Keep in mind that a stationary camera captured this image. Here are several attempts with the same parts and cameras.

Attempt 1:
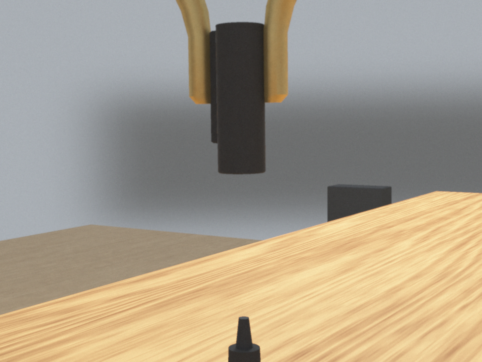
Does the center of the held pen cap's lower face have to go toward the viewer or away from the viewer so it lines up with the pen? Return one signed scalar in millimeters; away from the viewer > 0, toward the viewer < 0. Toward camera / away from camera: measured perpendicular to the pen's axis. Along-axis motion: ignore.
0.0

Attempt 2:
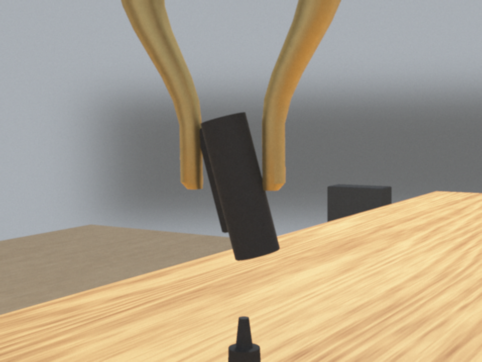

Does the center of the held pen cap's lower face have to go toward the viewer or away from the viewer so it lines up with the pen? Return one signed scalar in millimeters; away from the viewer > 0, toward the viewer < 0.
-4.6

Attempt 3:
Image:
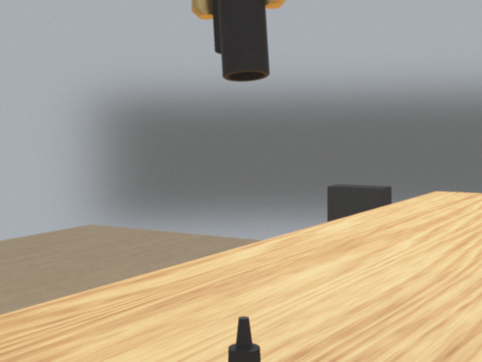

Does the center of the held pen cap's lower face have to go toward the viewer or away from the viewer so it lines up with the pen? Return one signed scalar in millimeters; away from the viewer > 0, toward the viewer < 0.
-4.5

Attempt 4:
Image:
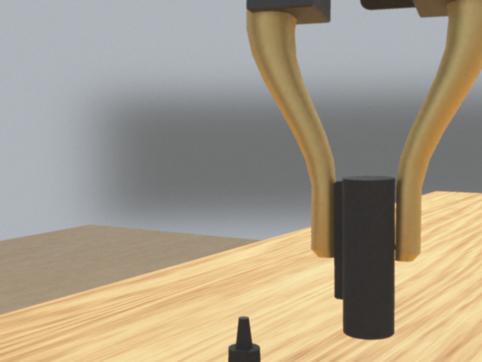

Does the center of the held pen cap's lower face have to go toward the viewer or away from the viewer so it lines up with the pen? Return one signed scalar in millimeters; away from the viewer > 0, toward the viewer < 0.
13.4

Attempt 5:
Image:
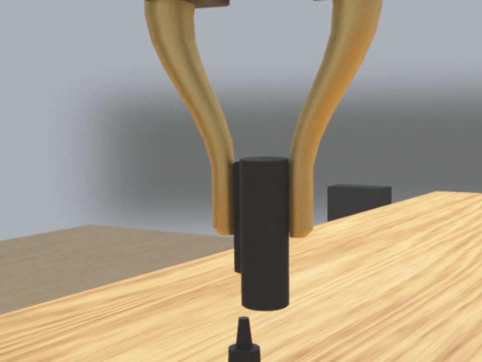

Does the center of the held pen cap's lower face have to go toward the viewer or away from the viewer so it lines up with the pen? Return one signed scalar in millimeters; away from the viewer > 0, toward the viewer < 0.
4.1

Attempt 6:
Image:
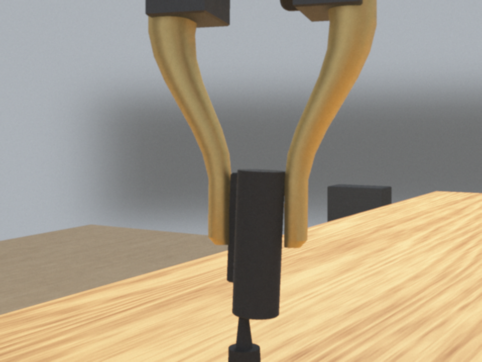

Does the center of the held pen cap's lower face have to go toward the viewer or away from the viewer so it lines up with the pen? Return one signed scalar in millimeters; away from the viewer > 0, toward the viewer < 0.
1.1
